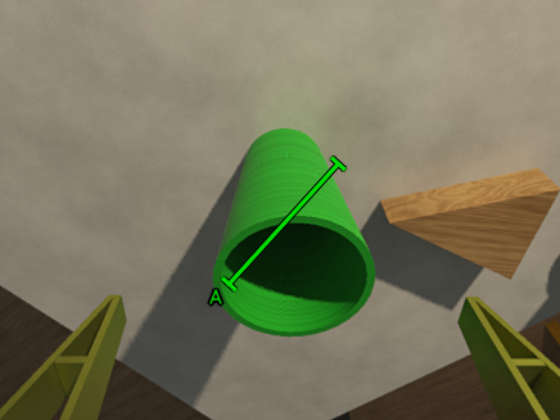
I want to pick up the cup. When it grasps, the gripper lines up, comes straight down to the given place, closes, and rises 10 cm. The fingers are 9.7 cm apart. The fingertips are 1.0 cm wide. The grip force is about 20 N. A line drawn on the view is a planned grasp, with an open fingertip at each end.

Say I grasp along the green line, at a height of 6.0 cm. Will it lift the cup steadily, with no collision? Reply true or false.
true
